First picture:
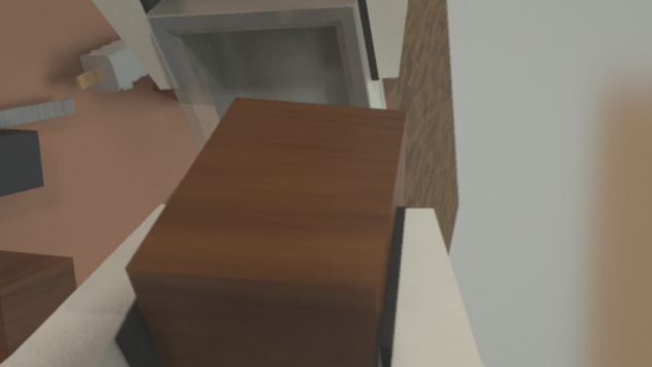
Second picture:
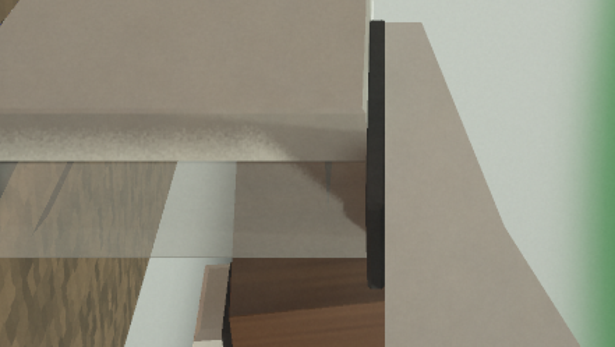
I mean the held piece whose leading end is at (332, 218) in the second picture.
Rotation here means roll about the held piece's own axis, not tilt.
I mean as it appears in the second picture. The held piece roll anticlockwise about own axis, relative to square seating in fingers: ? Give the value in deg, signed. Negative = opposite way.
3
